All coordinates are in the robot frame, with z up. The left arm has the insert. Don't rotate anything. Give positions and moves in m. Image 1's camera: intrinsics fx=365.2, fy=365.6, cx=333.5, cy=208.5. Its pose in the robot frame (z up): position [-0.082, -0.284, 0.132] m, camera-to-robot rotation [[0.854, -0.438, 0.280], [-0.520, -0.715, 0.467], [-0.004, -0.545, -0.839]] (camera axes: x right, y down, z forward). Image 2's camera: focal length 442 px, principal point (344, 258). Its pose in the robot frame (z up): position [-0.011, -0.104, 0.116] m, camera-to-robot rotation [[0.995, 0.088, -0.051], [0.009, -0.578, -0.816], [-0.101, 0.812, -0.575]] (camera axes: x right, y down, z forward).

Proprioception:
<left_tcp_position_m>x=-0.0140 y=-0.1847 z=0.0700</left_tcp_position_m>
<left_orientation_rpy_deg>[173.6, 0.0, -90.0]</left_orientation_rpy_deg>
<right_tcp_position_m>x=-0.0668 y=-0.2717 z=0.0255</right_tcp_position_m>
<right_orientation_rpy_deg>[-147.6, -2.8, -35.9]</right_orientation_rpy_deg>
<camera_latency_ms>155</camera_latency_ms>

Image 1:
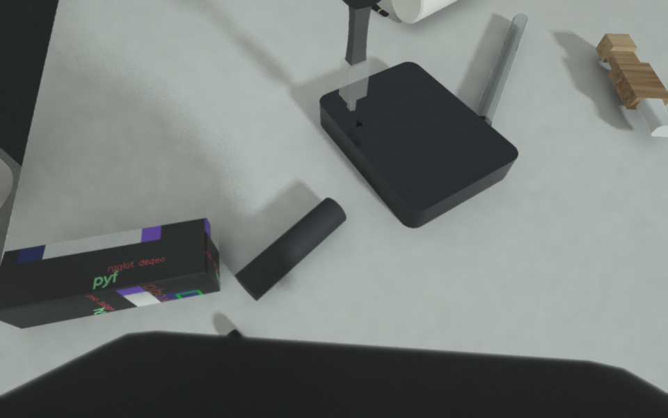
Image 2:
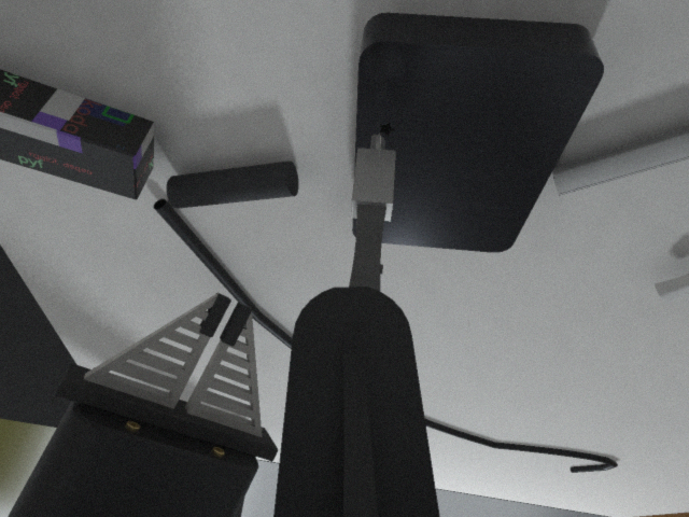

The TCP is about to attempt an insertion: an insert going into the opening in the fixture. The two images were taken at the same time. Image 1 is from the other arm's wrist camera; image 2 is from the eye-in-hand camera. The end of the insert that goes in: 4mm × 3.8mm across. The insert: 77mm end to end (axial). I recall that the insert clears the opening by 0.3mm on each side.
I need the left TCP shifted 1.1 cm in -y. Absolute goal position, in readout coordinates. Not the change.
x=-0.0140 y=-0.1957 z=0.0700
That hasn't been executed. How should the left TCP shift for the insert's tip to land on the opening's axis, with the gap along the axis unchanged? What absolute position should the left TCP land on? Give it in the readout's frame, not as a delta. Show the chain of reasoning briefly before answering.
Now at x=-0.0140 y=-0.1847 z=0.0700
Move by x=0.0022 y=-0.0030 z=0.0000
x: -0.0140 + 0.0022 = -0.0118
y: -0.1847 - 0.0030 = -0.1877
z: 0.0700 + 0.0000 = 0.0700
=> x=-0.0118 y=-0.1877 z=0.0700
